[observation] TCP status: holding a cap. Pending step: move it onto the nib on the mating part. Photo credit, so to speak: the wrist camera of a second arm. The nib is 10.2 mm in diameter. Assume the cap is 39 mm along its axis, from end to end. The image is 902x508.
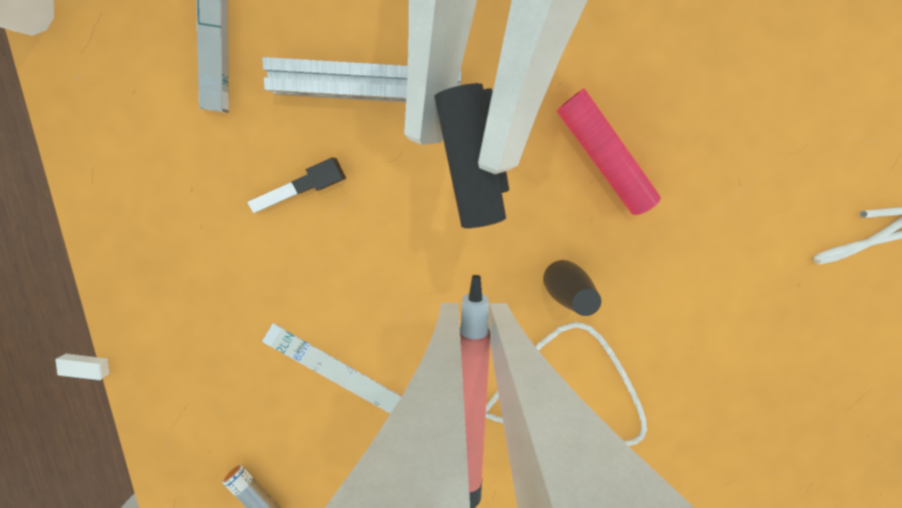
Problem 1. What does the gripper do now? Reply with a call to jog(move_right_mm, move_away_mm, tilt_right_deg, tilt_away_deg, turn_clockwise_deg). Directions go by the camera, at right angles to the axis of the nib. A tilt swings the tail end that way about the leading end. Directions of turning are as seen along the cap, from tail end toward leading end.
jog(-1.7, 1.5, 13, -7, 0)
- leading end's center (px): x=483, y=222
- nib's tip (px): x=476, y=276
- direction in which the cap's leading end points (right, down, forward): [0.21, 0.95, 0.23]
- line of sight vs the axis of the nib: 65 degrees
